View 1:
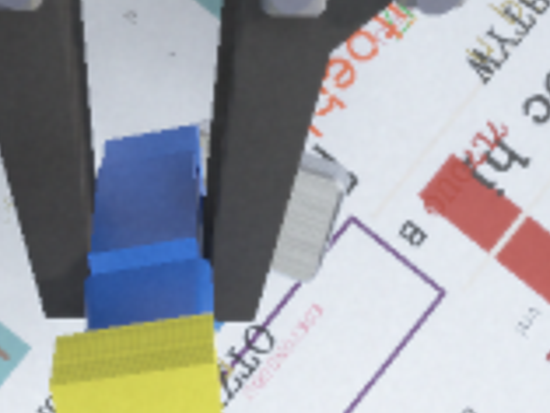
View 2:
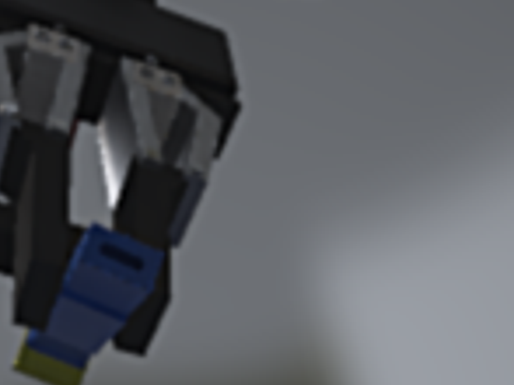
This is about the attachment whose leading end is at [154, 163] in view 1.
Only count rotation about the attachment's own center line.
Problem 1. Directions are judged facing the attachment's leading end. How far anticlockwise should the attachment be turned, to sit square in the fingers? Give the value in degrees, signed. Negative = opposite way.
10

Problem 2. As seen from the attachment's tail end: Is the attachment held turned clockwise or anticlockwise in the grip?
Anticlockwise

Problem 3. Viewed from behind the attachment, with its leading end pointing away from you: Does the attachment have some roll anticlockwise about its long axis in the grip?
Yes
